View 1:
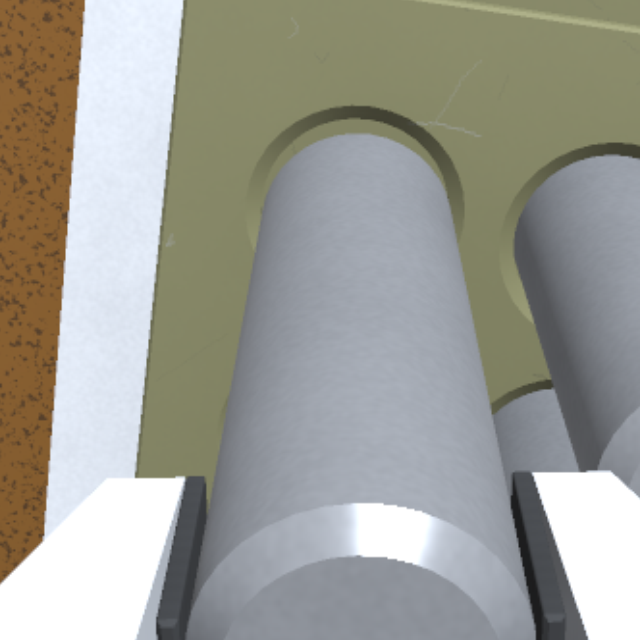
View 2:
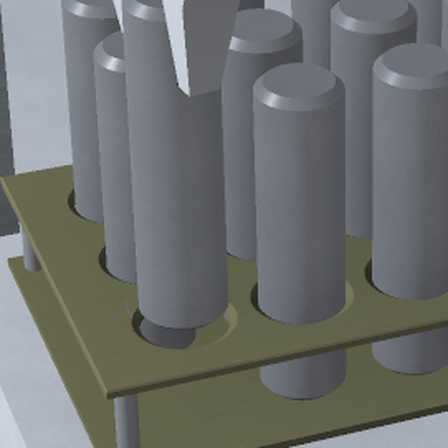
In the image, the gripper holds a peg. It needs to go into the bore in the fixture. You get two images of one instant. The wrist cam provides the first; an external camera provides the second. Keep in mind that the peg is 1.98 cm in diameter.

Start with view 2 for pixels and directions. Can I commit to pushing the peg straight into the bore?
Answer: Yes. It's lined up and straight, so guide it straight in.
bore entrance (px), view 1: (355, 212)
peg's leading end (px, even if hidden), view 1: (356, 219)
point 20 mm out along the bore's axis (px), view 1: (355, 280)
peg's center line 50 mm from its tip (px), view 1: (358, 437)
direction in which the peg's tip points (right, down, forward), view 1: [0.00, -0.37, 0.93]
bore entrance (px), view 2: (184, 319)
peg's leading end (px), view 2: (184, 310)
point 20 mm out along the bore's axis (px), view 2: (181, 243)
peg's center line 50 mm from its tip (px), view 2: (175, 114)
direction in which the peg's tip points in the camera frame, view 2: [-0.04, 0.85, 0.53]
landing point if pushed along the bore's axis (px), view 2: (184, 319)
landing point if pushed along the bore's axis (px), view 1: (356, 212)
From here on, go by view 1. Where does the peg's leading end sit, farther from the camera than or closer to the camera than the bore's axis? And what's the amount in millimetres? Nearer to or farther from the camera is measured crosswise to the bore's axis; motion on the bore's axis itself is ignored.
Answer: 0.0 mm
